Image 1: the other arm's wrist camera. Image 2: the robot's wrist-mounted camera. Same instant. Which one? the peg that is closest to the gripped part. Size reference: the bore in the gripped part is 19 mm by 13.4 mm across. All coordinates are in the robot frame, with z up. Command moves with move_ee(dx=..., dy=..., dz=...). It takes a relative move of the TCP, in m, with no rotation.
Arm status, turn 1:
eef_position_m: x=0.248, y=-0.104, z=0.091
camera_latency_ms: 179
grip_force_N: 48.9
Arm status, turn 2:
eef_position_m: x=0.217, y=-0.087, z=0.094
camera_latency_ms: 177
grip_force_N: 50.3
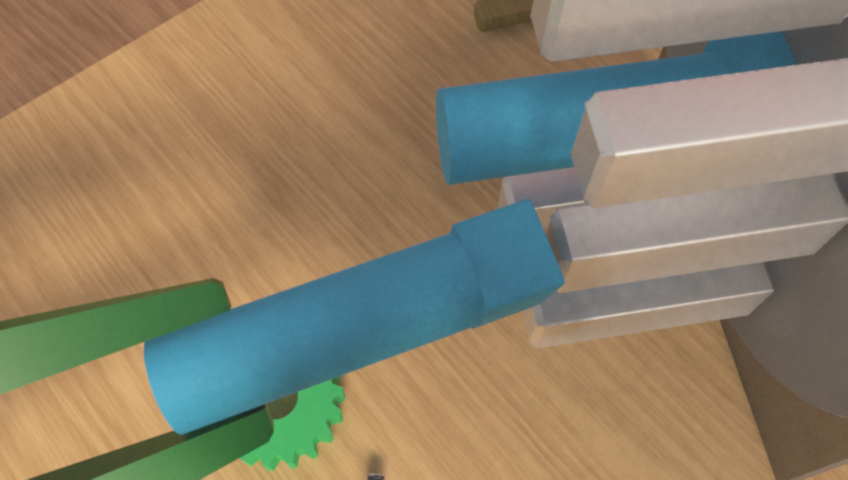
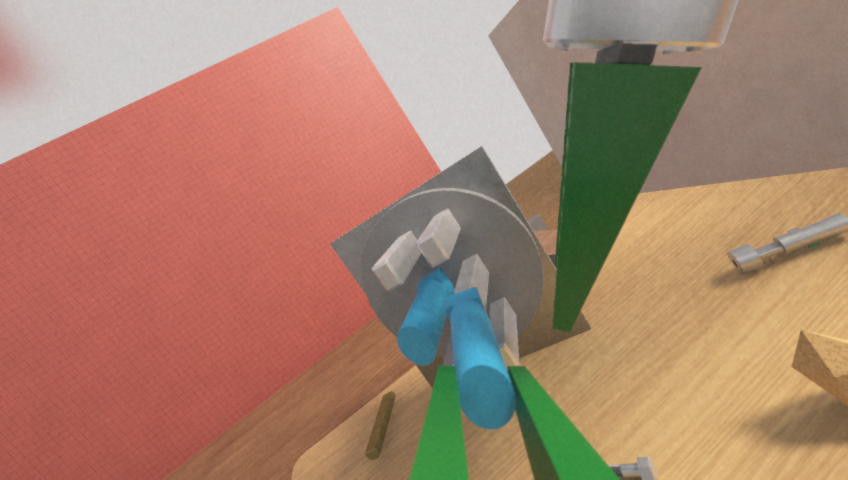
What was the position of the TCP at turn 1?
x=0.248, y=-0.104, z=0.091
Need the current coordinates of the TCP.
x=0.217, y=-0.087, z=0.094
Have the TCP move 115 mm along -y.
move_ee(dx=0.000, dy=-0.115, dz=0.000)
